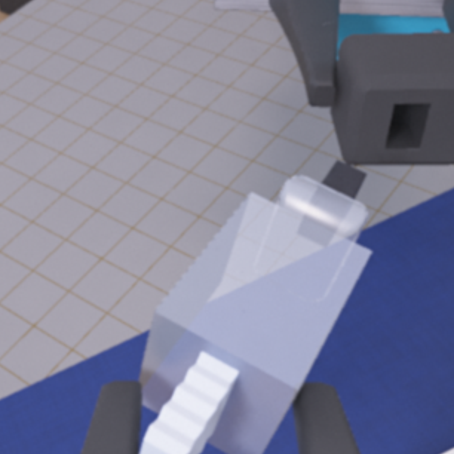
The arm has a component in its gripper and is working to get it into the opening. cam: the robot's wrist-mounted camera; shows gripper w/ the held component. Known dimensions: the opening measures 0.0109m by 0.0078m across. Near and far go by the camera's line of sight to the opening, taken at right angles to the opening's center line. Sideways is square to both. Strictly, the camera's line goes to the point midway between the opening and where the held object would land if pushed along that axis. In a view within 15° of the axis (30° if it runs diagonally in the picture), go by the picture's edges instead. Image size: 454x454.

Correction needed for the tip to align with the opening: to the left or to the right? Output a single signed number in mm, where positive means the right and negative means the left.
+15.5

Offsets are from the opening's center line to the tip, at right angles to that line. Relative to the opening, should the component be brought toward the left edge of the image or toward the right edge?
It should be brought toward the right edge.

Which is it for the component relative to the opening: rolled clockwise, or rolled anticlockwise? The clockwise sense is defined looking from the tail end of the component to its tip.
Clockwise

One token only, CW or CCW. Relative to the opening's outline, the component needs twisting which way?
CCW

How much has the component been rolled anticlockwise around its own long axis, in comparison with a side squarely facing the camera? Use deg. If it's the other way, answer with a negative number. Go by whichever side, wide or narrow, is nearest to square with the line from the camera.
+7

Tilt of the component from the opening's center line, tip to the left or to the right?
Right

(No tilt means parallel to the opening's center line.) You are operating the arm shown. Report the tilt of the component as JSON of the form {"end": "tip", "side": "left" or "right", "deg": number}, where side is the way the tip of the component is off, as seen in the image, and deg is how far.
{"end": "tip", "side": "right", "deg": 25}

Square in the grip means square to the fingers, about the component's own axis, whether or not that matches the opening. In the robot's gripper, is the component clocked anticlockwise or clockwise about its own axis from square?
Clockwise
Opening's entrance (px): [407, 127]
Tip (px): [344, 184]
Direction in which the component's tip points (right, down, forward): [0.49, -0.64, 0.60]
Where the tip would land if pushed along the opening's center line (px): [330, 130]
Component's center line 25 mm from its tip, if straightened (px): [364, 263]
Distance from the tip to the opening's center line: 16.9 mm
